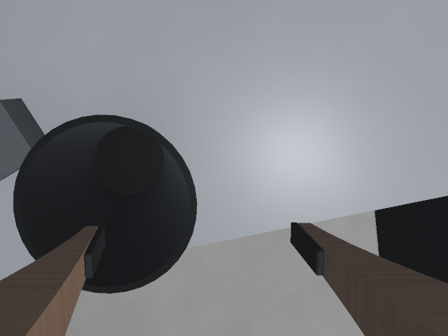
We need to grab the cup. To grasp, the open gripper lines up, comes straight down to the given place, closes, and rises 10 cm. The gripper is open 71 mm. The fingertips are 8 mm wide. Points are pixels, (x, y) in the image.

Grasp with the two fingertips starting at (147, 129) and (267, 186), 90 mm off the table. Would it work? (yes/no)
no
